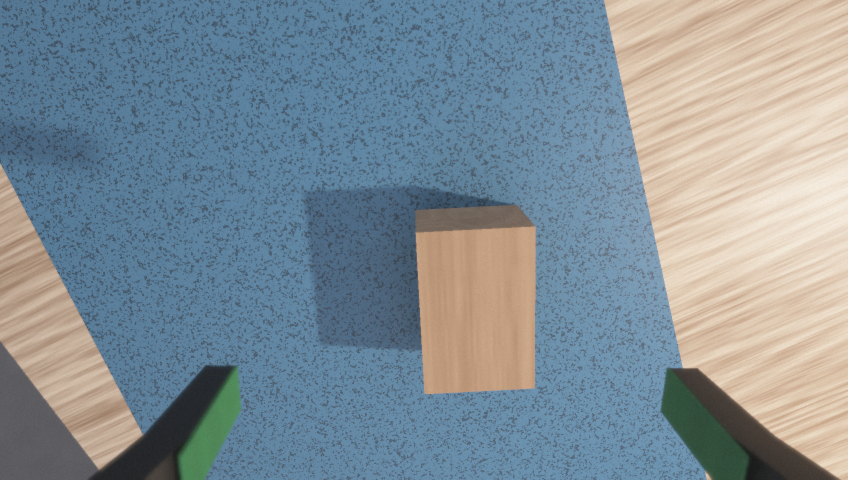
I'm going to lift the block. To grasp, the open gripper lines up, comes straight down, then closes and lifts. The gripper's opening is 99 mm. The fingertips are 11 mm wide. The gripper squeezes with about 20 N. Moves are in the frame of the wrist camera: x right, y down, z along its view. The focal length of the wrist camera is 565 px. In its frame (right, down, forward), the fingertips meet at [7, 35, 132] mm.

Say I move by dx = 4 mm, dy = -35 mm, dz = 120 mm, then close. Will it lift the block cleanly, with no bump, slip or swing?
Yes.

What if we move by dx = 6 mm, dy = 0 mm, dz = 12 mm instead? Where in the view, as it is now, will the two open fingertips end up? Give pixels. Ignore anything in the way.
[277, 375] and [666, 377]

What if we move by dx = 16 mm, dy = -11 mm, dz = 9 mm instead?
[315, 335] and [711, 338]

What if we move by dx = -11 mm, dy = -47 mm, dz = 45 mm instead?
[250, 197] and [566, 201]

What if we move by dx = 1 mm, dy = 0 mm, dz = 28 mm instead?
[276, 361] and [625, 363]

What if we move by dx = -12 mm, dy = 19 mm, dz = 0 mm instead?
[187, 469] and [611, 470]

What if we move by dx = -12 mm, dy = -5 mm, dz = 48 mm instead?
[251, 332] and [562, 334]
